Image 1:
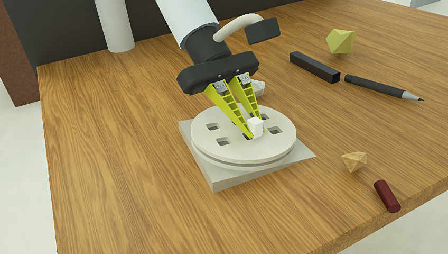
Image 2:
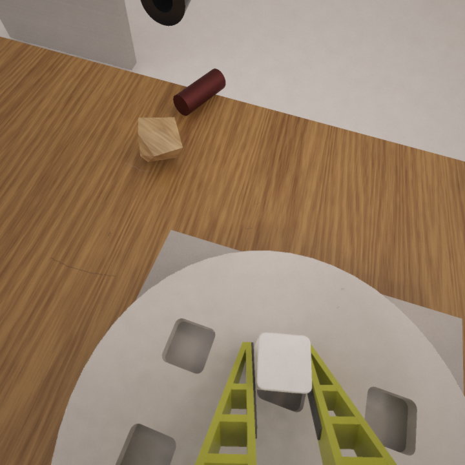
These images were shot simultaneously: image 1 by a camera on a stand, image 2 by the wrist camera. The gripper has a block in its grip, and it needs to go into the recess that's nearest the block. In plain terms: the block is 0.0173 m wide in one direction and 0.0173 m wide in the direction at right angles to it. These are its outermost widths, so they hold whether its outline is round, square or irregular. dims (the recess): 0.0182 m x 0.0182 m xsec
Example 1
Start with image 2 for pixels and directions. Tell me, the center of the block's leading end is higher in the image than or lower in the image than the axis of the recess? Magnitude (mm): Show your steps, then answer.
Leading end at [275, 366], recess at [284, 380]
Gap along the axis ≈ 2.4 mm
Pushed straight in, it lands at [274, 366]
Its miss has a component of 13.3 px up in the image
Scale that way ≈ 2.8 px/mm
Offset = 13.3 / 2.8 = 4.8 mm
Answer: higher, 4.8 mm

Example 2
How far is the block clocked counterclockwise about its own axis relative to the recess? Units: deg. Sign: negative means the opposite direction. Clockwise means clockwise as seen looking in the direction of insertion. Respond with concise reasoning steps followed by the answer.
Across its leading end, its midline runs from [275, 391] to [275, 343]
Matched to the recess, that would run from [269, 389] to [280, 344]
So it's rolled about 14° counterclockwise
Answer: 14

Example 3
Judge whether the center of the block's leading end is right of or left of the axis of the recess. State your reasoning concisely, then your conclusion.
Leading end at [275, 366], recess at [284, 380]
Gap along the axis ≈ 2.4 mm
Pushed straight in, it lands at [274, 366]
Its miss has a component of 8.5 px left
Scale that way ≈ 2.53 px/mm
Offset = 8.5 / 2.53 = 3.4 mm
Answer: left

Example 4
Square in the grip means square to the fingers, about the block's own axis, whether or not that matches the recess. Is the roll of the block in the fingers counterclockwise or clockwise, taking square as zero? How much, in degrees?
clockwise, 4°

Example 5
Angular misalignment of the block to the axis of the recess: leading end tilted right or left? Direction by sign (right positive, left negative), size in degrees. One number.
0
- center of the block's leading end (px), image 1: [254, 134]
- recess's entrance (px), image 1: [250, 135]
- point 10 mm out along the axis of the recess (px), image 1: [250, 129]
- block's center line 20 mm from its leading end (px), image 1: [255, 122]
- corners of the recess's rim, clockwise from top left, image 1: [241, 133], [252, 131], [258, 137], [247, 140]
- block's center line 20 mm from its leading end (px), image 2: [282, 362]
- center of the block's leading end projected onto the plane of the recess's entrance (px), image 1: [254, 136]

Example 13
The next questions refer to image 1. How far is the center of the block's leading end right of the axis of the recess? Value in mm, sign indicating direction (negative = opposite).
5.8

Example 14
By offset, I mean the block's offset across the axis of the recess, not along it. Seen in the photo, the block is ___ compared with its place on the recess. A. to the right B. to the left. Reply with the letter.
A
